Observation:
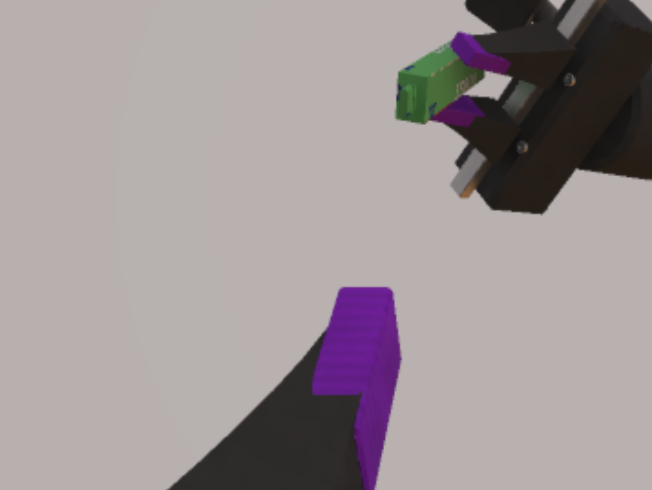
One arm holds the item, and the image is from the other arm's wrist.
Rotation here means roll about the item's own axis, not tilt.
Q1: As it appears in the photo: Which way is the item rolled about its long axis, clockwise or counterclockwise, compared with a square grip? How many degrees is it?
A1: Counterclockwise, 27.3°

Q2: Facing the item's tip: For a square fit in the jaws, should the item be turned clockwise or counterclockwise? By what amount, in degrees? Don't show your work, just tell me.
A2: Clockwise, 27.3°

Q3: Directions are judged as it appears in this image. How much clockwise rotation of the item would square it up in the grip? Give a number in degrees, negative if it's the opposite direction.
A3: 27.3
